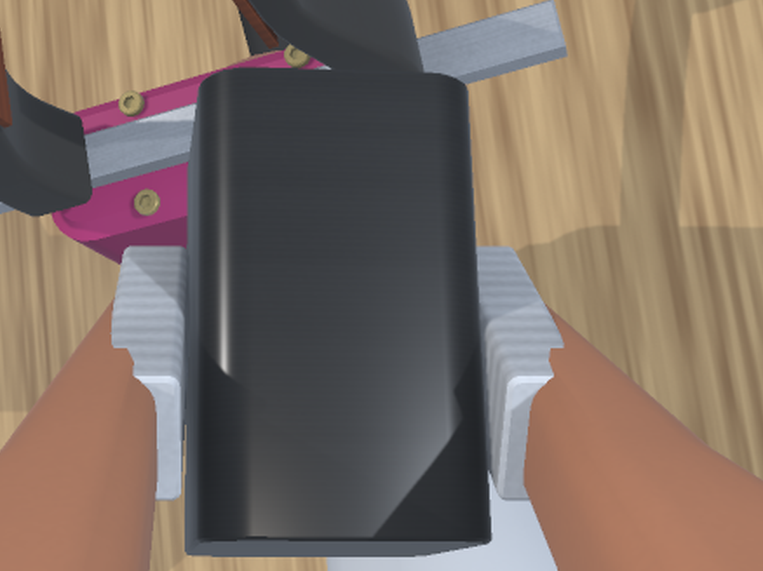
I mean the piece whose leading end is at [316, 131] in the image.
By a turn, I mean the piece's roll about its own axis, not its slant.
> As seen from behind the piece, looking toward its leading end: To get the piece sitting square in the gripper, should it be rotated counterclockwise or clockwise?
Counterclockwise

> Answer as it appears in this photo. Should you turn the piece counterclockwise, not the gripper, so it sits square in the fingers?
Yes

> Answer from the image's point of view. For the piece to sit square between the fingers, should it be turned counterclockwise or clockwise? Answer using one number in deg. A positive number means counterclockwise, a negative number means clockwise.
4.2
